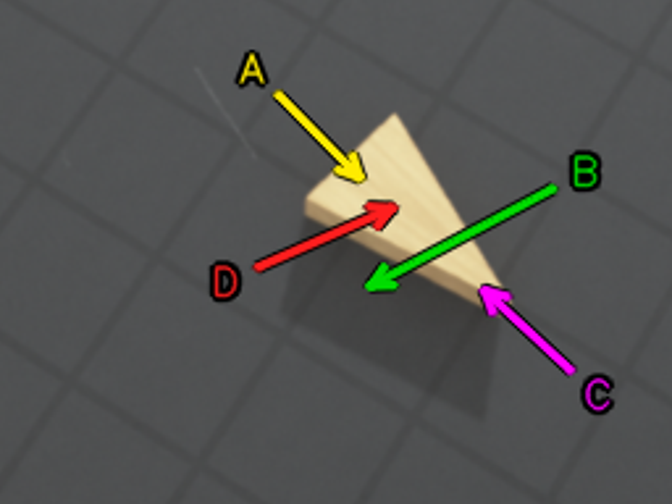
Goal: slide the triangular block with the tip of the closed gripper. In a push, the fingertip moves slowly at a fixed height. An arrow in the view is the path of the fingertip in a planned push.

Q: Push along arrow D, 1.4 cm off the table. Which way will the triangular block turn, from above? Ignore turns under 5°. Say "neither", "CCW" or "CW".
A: CW
